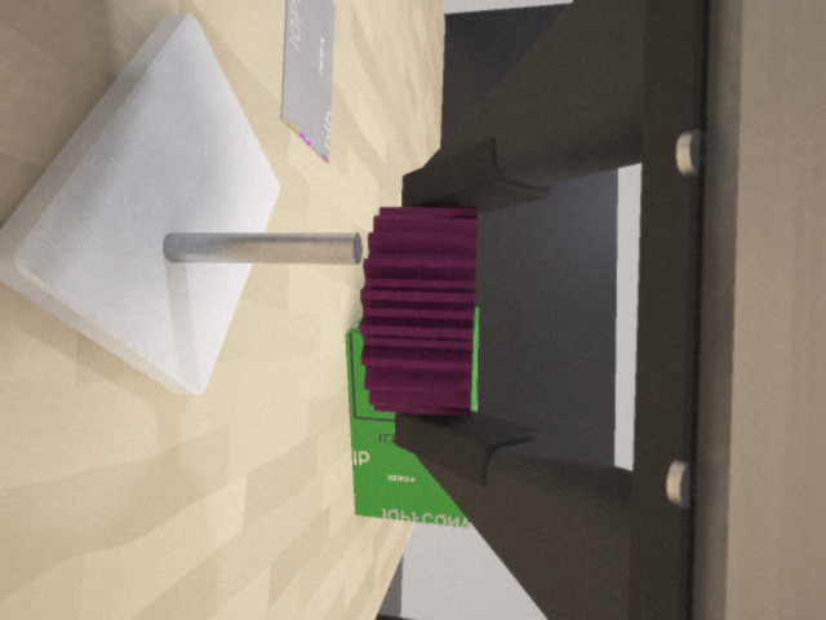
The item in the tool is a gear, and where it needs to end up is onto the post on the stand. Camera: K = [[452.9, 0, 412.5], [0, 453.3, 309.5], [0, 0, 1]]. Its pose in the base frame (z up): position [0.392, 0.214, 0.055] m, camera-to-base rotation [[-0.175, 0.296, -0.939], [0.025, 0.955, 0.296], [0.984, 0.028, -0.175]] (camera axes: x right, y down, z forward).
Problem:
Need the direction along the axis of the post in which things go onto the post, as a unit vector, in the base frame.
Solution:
[0.00, 0.00, -1.00]
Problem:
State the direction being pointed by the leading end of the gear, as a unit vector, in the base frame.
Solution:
[0.04, -0.02, -1.00]
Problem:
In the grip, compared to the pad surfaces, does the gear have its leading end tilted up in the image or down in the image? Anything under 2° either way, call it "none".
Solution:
none
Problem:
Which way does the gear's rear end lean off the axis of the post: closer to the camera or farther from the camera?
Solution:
farther
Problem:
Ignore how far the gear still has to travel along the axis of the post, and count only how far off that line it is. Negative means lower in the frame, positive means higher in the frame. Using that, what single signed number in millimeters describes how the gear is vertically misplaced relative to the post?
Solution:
-13.4 mm
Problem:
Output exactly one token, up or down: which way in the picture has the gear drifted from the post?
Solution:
down
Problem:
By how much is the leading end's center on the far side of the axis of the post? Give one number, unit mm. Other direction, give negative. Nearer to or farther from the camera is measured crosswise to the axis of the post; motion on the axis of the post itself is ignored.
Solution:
-8.6
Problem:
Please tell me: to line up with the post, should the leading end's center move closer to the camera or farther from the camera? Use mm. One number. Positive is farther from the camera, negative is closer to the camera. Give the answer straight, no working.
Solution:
8.6
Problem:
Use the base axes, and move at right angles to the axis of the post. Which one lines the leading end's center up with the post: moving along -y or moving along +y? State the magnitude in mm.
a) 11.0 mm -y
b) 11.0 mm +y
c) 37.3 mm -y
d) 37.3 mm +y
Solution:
a
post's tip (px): (357, 248)
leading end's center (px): (384, 309)
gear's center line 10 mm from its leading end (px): (430, 310)
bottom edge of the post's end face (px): (357, 264)
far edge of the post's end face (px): (362, 249)
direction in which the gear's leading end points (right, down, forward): [-0.99, -0.03, 0.13]
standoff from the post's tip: 8.6 mm
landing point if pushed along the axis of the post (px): (345, 307)
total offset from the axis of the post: 16.0 mm
